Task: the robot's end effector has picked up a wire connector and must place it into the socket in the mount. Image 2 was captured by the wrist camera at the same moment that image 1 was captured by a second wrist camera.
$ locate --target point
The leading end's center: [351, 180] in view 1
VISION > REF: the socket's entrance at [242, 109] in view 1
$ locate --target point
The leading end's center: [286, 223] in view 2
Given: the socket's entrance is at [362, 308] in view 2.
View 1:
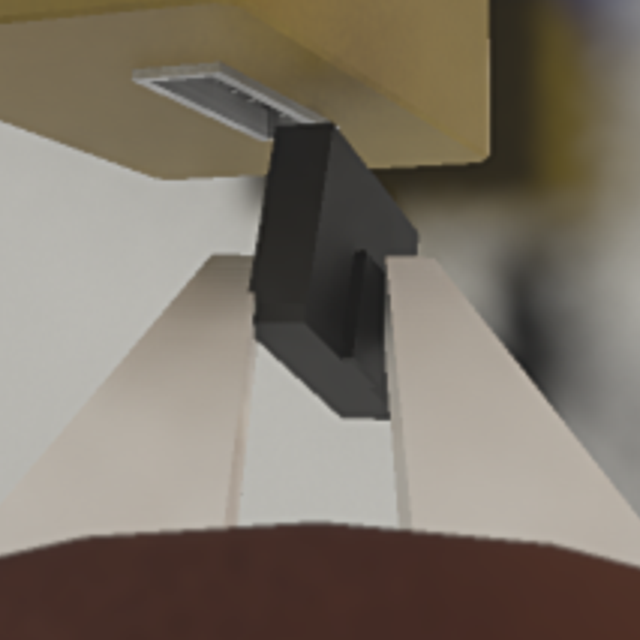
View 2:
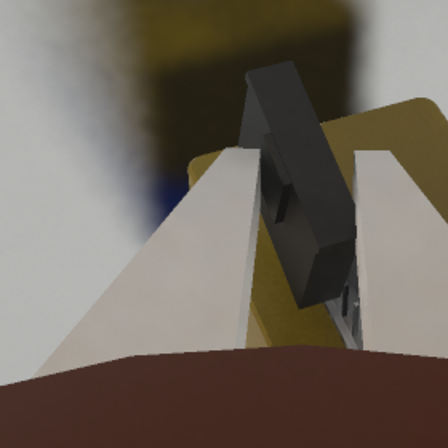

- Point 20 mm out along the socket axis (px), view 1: [237, 298]
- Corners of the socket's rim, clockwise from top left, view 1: [149, 81], [213, 76], [324, 134], [267, 137]
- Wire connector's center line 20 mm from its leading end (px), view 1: [327, 349]
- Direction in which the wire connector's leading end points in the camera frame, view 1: [0.13, -0.89, 0.44]
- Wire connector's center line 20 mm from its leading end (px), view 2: [302, 159]
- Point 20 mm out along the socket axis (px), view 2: [368, 219]
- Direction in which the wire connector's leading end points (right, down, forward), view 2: [-0.14, 0.56, 0.82]
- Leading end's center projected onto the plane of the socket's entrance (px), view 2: [286, 245]
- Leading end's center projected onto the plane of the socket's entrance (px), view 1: [352, 134]
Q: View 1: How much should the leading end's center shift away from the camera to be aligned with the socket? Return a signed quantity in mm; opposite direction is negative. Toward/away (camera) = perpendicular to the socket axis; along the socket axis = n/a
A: -12
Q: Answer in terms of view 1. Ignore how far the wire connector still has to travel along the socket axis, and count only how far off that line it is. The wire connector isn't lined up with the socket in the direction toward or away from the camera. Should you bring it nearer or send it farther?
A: Nearer
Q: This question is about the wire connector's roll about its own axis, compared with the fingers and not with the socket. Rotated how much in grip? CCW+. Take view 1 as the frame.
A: +22°
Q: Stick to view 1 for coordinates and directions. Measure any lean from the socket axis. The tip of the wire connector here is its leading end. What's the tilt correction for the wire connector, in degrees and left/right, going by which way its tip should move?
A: 7° left
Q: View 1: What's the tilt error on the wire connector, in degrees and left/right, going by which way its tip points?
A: 7° right
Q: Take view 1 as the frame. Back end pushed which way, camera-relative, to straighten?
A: Away from the camera.
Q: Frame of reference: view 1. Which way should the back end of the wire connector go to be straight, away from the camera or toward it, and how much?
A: Away from the camera, 14 degrees.
